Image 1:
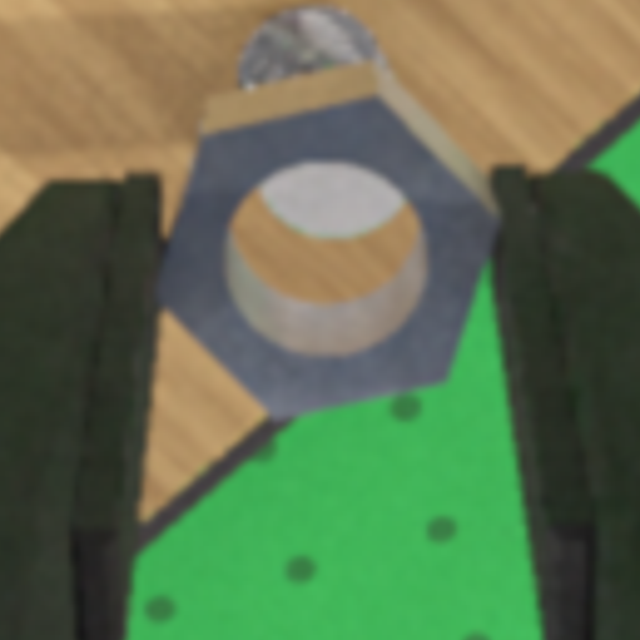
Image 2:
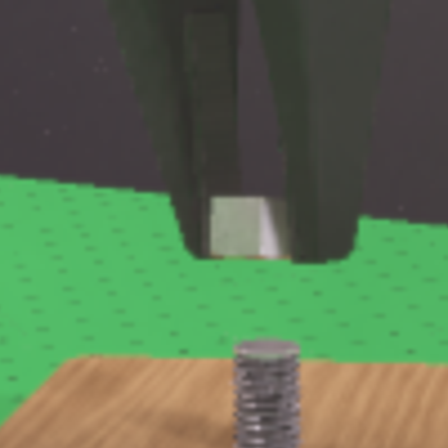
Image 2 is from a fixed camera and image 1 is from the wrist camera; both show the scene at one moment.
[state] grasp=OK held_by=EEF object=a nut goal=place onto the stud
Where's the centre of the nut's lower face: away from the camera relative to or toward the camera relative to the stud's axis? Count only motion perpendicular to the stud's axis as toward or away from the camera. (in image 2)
Away
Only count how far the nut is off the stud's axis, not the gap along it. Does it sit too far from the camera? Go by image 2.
Yes.
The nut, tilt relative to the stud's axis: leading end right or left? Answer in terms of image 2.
Left
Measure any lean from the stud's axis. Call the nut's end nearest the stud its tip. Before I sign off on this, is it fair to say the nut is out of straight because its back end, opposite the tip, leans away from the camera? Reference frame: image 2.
Yes
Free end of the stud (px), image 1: (338, 168)
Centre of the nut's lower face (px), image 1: (324, 214)
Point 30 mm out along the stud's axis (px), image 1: (439, 509)
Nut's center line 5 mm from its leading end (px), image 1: (325, 247)
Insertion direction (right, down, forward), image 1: [-0.06, -0.37, 0.93]
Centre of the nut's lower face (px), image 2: (270, 259)
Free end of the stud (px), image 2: (266, 345)
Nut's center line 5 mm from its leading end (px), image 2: (272, 215)
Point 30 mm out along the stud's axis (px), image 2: (262, 82)
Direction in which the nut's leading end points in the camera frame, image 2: [-0.05, 1.00, 0.00]
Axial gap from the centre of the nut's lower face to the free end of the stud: 9.4 mm
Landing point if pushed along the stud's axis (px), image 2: (271, 340)
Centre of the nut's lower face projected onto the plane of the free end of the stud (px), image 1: (301, 128)
